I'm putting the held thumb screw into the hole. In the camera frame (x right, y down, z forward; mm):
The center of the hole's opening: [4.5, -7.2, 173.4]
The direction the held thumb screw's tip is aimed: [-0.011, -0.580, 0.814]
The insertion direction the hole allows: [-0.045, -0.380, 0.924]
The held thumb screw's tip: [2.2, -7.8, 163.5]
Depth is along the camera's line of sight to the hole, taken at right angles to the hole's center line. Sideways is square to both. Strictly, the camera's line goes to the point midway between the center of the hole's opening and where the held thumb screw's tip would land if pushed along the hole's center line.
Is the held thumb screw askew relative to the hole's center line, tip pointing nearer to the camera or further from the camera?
nearer
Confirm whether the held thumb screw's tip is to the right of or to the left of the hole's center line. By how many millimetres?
left, 1.8 mm
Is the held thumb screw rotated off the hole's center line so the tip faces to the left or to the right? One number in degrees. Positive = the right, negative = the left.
4.2
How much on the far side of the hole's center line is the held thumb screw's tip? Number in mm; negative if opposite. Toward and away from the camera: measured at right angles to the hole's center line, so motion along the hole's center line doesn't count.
-4.8
